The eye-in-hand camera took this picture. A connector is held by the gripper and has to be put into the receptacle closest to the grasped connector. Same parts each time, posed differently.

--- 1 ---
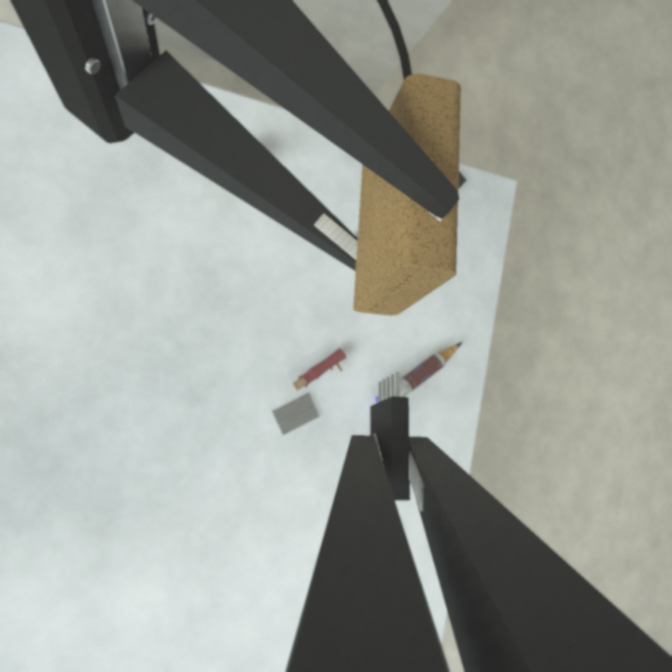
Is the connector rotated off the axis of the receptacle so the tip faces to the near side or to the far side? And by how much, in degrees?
4° to the far side
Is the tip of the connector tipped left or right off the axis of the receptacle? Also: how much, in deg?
3° left
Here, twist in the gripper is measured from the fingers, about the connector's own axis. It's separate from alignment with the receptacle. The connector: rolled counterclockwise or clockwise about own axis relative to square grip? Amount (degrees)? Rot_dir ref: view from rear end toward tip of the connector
11° clockwise
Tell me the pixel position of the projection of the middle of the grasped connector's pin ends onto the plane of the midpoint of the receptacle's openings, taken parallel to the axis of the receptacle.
[392, 283]

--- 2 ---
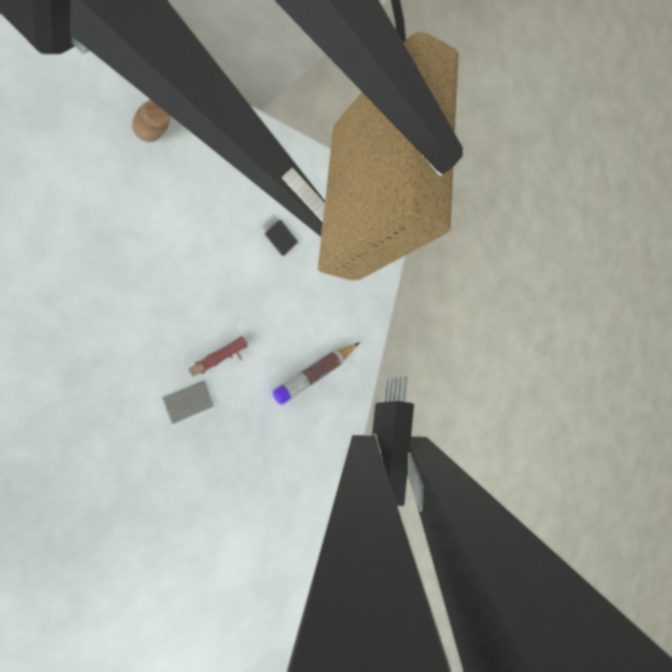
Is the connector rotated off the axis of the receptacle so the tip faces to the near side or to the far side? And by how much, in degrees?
3° to the near side
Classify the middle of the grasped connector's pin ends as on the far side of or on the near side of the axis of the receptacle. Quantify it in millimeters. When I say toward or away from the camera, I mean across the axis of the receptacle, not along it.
4.4 mm to the far side
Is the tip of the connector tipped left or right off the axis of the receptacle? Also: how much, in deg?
2° right
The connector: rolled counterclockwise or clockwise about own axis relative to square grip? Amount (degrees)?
11° clockwise
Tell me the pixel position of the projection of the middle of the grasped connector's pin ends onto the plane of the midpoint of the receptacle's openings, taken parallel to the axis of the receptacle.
[405, 245]
